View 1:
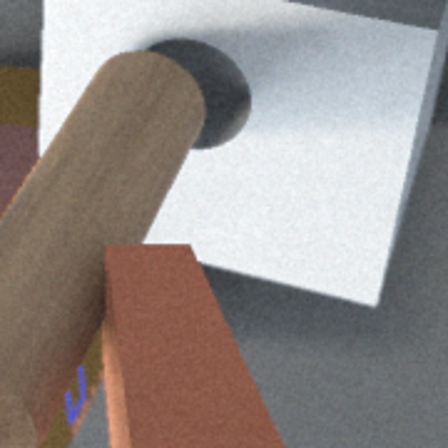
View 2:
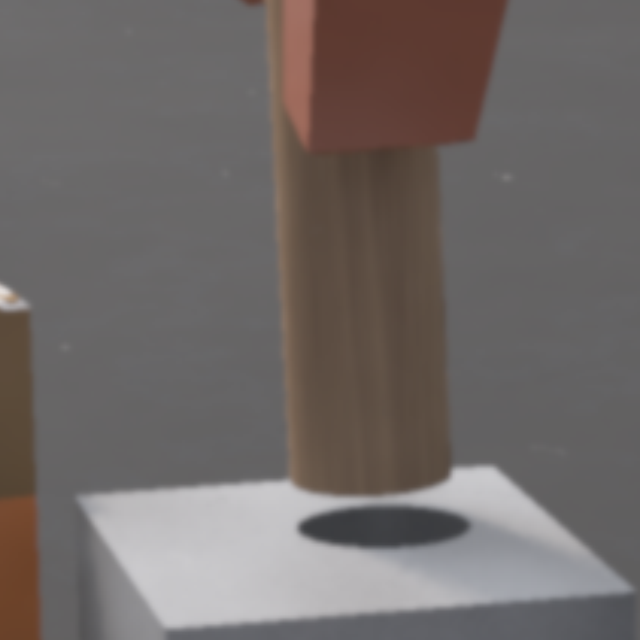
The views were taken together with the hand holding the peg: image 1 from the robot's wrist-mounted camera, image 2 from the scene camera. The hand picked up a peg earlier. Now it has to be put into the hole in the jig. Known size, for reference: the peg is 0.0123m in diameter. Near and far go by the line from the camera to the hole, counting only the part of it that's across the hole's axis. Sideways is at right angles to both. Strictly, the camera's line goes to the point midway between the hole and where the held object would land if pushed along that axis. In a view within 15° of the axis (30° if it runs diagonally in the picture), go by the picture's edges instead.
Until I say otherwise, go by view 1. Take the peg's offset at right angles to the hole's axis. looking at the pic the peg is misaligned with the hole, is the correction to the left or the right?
to the right
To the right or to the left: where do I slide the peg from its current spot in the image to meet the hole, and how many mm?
To the right, 3.3 mm
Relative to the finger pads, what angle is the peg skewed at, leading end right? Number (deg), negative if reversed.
23
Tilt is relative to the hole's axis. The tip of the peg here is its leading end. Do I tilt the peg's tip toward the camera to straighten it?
No.
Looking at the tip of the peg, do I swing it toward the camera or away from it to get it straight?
Away
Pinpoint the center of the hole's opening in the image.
(188, 95)
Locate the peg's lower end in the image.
(146, 103)
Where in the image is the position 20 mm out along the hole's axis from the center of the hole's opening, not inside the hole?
(129, 202)
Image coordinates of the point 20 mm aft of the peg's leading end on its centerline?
(81, 216)
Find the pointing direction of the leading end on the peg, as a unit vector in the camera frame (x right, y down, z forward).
[0.37, -0.58, 0.72]
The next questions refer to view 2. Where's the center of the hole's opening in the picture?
(383, 526)
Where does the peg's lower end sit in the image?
(371, 477)
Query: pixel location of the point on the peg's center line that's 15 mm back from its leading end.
(362, 283)
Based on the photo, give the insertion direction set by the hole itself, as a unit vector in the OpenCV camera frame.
[0.02, 0.98, 0.21]
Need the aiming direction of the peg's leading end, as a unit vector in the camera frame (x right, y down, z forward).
[0.05, 0.98, 0.21]
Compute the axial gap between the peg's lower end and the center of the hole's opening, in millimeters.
2.9
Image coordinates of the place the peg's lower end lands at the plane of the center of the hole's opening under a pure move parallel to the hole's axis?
(372, 515)
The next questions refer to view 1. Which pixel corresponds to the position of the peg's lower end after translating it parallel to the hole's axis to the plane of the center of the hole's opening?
(155, 88)
